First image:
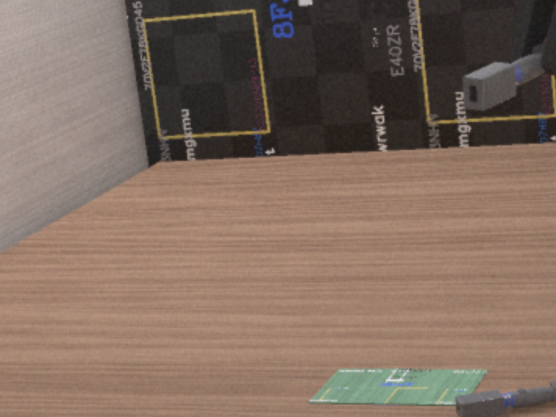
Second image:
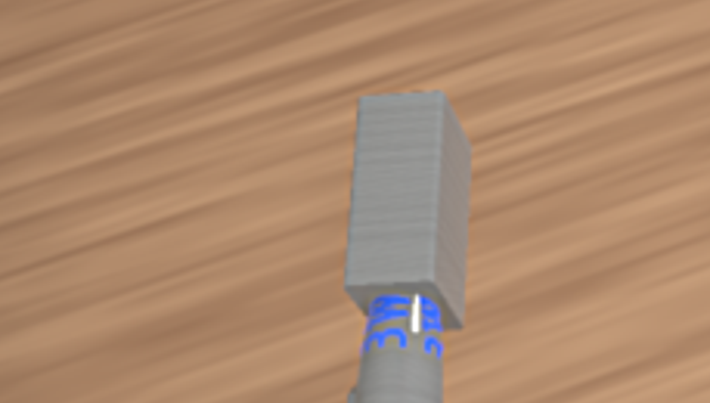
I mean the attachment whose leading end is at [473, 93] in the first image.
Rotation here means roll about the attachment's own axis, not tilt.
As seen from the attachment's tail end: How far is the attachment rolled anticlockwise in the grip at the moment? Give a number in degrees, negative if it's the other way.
6
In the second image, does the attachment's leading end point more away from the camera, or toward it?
away
